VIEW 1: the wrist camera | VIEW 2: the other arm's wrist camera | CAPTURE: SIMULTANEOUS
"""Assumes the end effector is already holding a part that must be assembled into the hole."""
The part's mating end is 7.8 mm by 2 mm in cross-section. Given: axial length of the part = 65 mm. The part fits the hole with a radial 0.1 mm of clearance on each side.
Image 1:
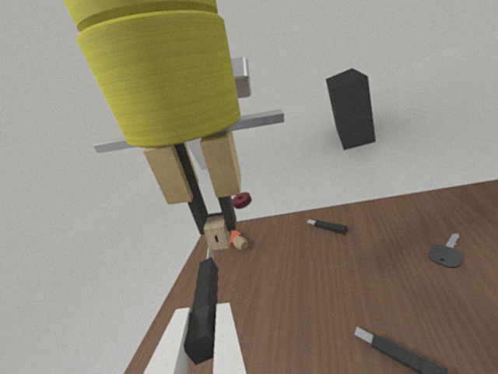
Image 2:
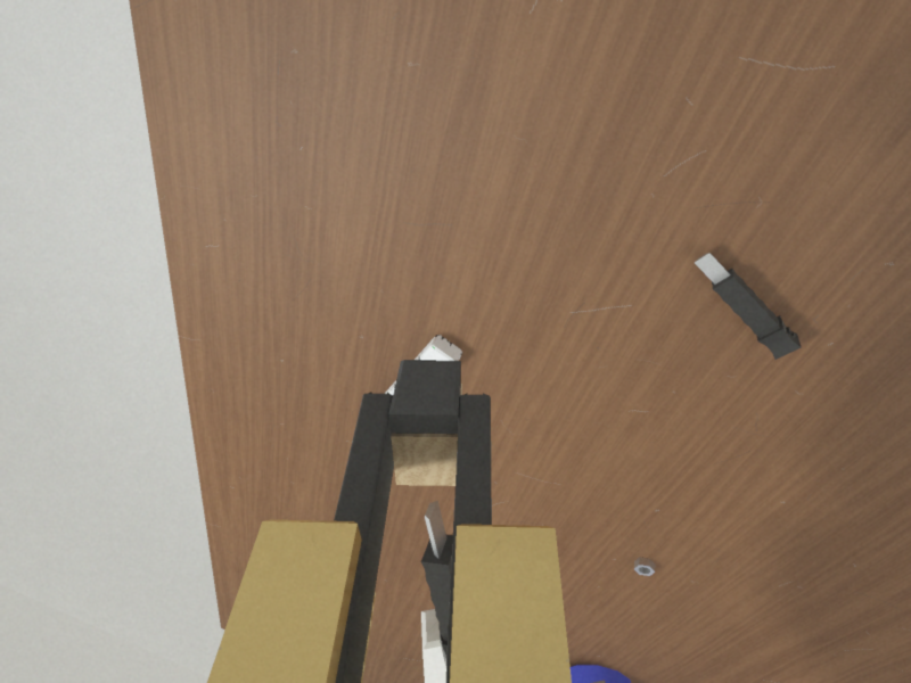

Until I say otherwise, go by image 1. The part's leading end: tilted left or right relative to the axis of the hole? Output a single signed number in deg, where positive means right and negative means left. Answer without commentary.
-6.0
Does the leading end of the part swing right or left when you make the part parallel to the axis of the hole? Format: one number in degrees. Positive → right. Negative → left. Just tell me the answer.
6.0
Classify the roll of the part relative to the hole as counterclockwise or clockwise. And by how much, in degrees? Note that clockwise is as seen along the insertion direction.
counterclockwise, 13.4 degrees
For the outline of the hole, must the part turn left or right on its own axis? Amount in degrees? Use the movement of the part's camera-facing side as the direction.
right, 13.4 degrees
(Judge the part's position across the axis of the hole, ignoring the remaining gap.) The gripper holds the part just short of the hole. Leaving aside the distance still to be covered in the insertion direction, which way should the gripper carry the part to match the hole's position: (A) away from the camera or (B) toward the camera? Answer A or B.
A
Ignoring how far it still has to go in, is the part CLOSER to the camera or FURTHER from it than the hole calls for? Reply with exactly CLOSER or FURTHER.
CLOSER
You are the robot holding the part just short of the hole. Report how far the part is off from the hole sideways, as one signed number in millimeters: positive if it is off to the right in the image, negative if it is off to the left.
-1.9 mm
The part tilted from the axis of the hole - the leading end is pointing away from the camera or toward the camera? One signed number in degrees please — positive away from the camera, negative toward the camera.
7.1
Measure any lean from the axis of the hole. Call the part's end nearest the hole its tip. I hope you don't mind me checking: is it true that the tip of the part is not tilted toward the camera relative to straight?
Yes
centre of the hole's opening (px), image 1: (216, 238)
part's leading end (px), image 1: (210, 251)
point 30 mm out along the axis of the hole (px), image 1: (209, 267)
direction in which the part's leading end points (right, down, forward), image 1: [-0.13, -0.30, 0.95]
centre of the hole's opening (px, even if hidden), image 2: (431, 455)
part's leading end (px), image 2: (430, 509)
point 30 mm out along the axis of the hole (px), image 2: (435, 531)
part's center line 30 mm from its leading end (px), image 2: (448, 582)
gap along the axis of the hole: 17.6 mm
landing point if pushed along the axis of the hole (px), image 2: (427, 463)
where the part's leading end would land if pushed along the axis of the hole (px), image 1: (214, 236)
